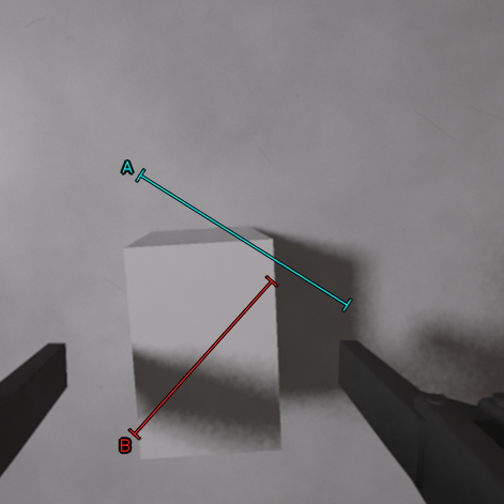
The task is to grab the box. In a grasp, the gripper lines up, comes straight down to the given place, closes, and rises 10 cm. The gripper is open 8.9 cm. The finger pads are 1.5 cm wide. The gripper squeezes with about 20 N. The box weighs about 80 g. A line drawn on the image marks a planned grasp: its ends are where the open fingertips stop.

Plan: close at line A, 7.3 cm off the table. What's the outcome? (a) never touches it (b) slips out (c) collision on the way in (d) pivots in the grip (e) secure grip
b
